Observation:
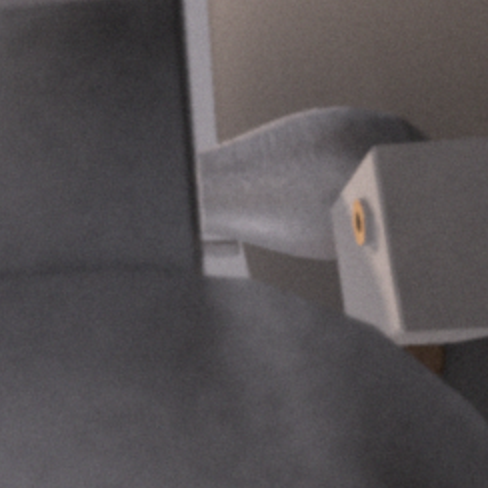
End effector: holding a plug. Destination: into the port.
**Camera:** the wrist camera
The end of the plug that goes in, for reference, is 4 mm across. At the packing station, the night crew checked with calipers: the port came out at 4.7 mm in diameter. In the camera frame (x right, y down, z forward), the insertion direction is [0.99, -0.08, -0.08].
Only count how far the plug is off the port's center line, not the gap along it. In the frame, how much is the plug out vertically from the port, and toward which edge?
3.7 mm, toward the bottom edge

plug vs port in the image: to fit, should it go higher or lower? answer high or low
high

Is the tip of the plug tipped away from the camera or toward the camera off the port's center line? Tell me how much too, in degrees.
3.4 degrees away

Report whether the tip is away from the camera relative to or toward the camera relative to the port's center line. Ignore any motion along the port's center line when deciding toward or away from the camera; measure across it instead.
toward

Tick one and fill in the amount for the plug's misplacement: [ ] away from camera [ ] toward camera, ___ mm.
Toward camera, 3.0 mm

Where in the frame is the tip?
(238, 247)

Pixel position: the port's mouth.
(358, 222)

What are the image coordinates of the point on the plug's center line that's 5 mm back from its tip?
(216, 247)

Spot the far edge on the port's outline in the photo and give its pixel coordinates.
(356, 222)

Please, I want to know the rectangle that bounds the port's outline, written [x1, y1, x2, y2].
[355, 211, 361, 232]

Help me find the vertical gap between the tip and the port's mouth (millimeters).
26.7

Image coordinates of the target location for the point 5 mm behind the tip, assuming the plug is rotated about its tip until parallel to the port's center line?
(216, 248)

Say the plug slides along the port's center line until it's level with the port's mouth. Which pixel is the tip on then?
(363, 238)
